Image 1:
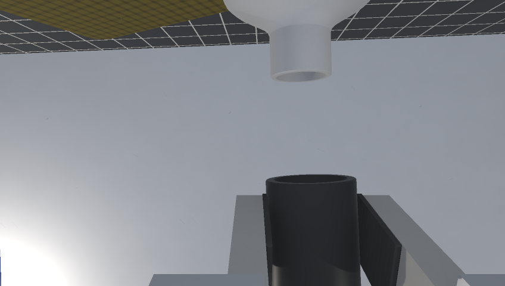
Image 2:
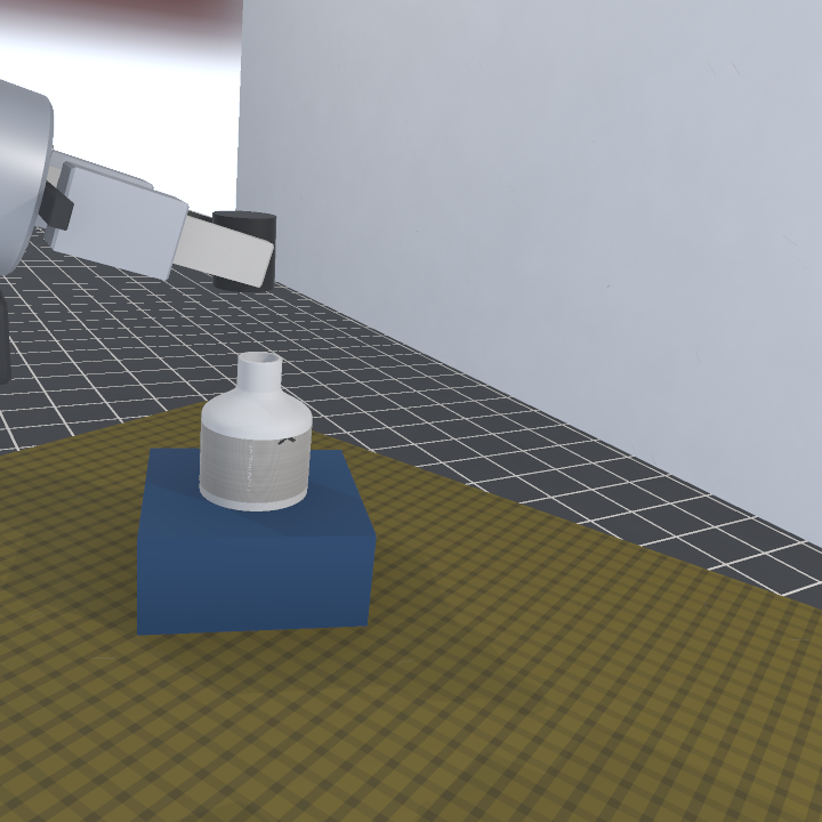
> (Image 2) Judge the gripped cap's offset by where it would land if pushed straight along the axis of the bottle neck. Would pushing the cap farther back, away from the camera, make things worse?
No
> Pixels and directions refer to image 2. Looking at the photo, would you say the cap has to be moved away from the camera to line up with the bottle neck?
Yes
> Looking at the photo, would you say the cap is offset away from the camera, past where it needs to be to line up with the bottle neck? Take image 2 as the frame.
No
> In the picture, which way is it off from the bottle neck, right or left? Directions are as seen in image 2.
left
